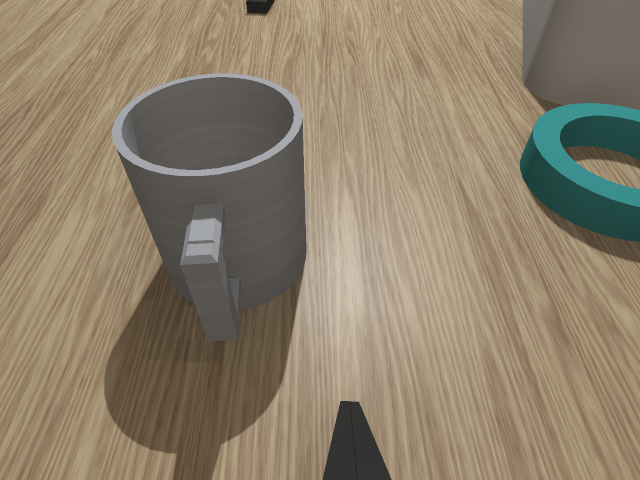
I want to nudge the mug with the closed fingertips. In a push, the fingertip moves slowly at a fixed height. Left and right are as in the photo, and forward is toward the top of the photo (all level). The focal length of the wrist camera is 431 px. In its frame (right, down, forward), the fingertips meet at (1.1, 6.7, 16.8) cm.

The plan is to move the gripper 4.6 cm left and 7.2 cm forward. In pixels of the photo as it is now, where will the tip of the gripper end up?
(250, 267)

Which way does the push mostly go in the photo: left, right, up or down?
up

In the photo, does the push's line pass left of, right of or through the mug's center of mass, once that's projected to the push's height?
Through it

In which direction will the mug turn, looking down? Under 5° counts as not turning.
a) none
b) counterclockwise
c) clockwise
a

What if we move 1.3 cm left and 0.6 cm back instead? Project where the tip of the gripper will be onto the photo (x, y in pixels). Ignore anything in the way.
(314, 428)

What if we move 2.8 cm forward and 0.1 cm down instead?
(345, 348)

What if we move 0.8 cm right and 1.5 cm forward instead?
(367, 375)
